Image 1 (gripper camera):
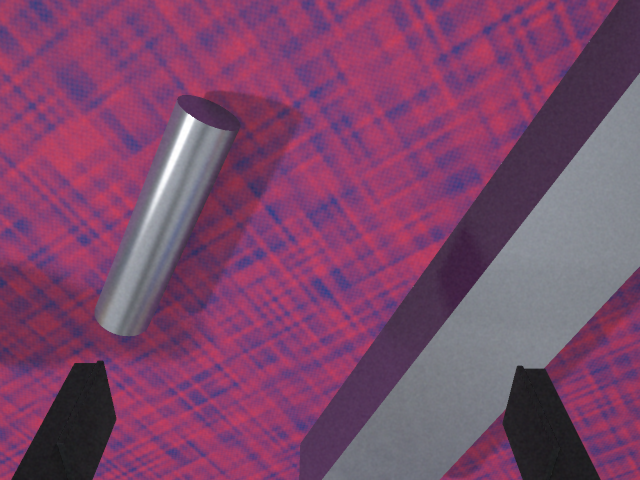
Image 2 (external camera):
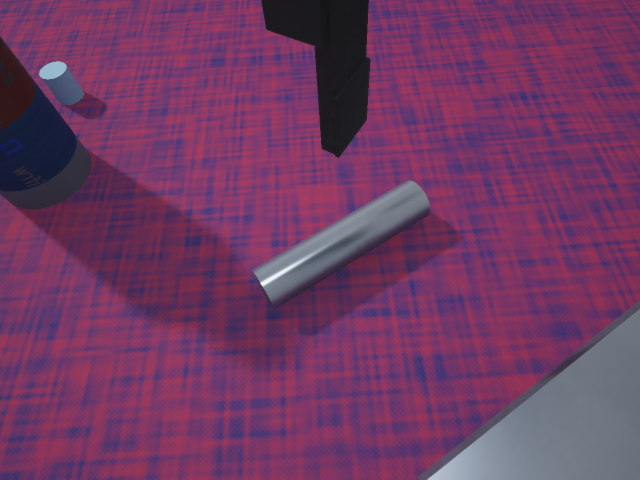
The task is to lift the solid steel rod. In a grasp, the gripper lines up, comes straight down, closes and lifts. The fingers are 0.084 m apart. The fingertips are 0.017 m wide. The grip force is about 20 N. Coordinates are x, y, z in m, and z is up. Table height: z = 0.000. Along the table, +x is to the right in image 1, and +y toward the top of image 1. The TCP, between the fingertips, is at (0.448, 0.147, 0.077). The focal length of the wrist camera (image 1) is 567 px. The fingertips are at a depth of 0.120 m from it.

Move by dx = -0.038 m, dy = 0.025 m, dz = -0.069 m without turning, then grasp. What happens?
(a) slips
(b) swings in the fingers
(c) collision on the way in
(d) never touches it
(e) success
e

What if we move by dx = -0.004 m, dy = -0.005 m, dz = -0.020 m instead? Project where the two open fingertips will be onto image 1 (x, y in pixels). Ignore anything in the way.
(123, 347) and (464, 351)

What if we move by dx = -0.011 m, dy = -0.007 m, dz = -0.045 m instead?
(128, 294) and (422, 298)
